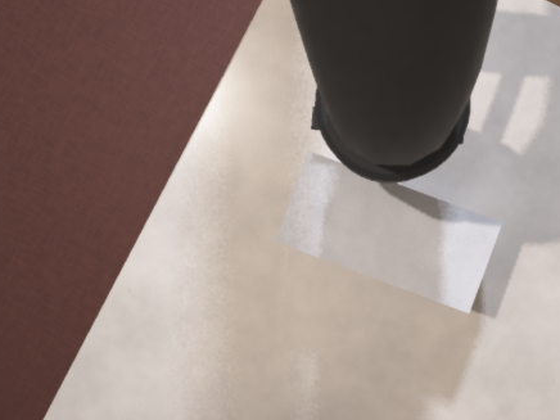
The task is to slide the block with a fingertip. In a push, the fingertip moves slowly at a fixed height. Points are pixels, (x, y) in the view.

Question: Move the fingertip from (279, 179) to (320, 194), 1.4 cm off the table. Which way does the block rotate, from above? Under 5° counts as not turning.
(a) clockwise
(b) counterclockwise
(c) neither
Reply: c
